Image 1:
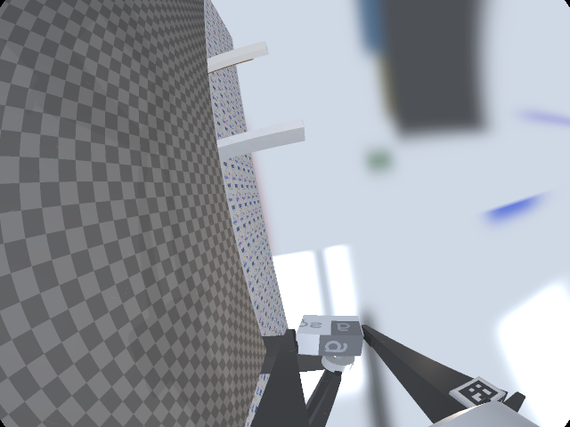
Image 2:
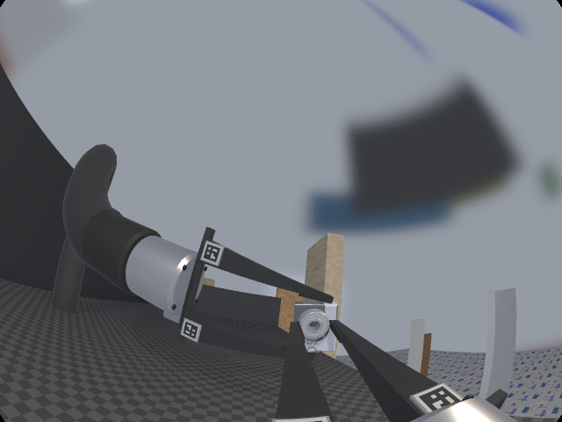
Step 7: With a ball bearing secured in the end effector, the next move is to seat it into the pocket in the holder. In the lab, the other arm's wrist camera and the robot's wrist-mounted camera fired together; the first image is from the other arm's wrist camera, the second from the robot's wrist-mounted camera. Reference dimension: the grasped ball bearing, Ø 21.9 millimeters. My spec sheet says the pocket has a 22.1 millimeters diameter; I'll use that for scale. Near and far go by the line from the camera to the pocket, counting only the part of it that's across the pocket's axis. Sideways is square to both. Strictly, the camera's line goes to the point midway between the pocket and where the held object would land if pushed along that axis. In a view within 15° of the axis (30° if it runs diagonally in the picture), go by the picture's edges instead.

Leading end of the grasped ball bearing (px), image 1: (339, 355)
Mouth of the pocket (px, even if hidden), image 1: (329, 344)
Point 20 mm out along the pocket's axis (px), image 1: (327, 367)
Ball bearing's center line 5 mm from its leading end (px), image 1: (337, 360)
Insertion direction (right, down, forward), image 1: [0.02, -1.00, 0.10]
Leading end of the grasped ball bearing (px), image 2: (312, 321)
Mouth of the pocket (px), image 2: (315, 328)
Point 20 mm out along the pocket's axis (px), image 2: (318, 336)
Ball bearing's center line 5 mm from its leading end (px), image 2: (314, 324)
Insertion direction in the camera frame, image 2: [0.05, 0.26, 0.96]
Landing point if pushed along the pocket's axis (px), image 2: (311, 319)
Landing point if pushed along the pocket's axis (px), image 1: (340, 347)
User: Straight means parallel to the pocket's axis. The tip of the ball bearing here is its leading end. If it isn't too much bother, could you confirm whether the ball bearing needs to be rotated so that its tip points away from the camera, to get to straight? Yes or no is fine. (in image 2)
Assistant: Yes
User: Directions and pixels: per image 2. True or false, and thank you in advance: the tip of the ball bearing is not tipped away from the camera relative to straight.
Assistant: True
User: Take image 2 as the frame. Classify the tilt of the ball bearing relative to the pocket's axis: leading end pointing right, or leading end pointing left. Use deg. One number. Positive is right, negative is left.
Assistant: -2
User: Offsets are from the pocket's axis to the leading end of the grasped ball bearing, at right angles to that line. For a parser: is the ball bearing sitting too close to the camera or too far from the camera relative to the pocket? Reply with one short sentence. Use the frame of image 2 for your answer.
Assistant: It is too close to the camera.
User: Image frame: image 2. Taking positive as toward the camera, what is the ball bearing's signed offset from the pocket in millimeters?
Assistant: +8.0 mm
